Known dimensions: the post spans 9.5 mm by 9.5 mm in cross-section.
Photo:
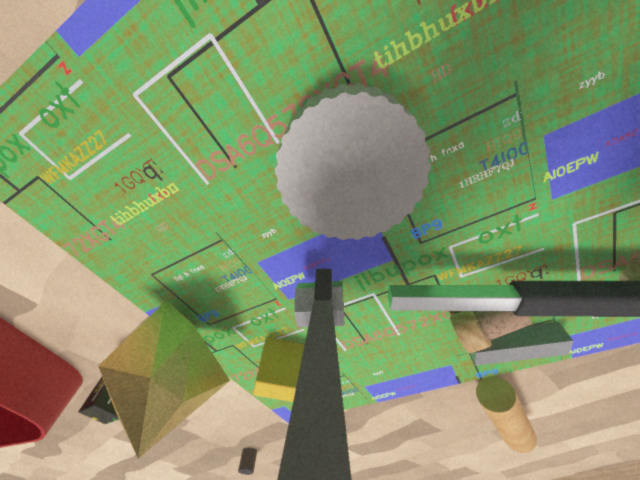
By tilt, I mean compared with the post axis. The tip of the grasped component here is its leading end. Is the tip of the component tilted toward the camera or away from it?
toward
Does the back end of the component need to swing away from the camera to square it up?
No
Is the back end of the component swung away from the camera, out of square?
Yes
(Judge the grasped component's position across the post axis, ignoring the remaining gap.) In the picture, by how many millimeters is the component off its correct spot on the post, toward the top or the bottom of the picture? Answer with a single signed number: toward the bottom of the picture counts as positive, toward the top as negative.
+2.6 mm
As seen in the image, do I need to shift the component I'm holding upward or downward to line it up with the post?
upward
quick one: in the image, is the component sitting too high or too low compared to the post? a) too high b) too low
b
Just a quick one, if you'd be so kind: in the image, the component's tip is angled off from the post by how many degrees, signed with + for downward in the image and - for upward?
-3°
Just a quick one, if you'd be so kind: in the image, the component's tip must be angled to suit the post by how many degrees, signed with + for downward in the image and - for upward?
+3°
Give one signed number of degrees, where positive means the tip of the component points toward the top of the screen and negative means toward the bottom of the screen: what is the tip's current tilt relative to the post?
3
